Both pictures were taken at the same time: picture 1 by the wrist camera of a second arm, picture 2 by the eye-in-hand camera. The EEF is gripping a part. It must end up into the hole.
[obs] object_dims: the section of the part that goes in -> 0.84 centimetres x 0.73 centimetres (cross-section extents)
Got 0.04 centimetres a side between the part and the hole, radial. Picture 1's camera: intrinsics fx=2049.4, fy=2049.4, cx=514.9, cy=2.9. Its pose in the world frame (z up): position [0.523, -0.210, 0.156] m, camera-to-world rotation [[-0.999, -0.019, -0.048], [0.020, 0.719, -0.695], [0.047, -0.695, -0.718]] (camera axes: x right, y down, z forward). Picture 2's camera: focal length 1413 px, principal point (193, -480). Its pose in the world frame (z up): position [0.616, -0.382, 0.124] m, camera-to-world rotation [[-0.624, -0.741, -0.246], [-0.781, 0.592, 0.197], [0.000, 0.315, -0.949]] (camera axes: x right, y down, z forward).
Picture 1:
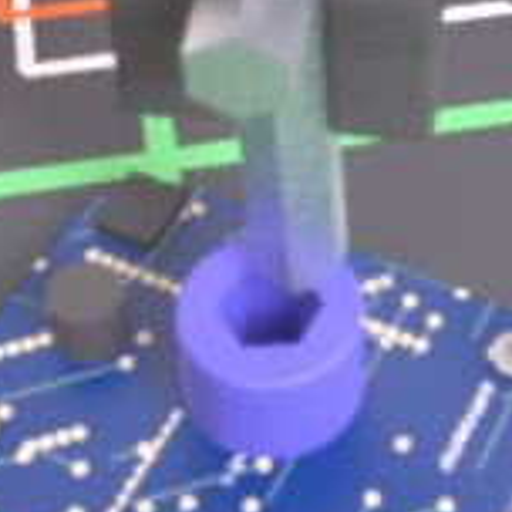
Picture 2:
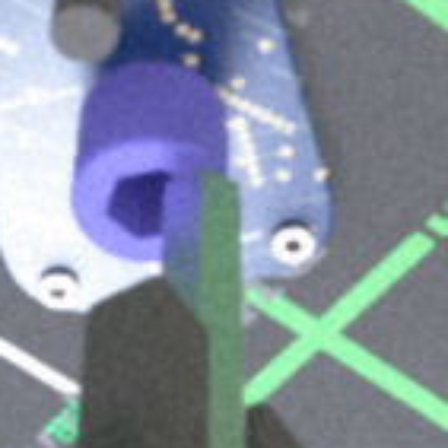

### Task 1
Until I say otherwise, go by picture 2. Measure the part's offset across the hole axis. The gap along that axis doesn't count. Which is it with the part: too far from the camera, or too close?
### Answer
Too close to the camera, 1.2 mm.
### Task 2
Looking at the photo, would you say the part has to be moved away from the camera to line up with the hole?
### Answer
Yes
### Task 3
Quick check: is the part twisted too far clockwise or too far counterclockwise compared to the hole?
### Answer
counterclockwise
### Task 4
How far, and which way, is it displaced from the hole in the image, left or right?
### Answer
5.2 mm right
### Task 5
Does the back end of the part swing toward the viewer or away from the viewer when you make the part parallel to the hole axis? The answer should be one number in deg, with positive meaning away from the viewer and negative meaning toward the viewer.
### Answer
1
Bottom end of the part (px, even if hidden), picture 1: (301, 258)
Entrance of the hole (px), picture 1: (269, 306)
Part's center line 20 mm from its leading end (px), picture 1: (286, 105)
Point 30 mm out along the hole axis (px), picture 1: (253, 67)
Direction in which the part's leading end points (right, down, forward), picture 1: [-0.02, 0.69, 0.72]
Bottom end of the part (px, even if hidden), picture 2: (203, 197)
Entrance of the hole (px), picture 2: (149, 204)
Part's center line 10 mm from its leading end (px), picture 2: (201, 280)
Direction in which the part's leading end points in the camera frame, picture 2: [0.02, -0.29, 0.96]
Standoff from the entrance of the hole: 0.3 mm
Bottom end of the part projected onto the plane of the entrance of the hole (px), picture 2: (203, 195)
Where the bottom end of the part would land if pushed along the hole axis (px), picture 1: (301, 260)
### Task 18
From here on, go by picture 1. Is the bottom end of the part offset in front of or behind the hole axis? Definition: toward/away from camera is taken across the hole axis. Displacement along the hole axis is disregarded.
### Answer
Behind
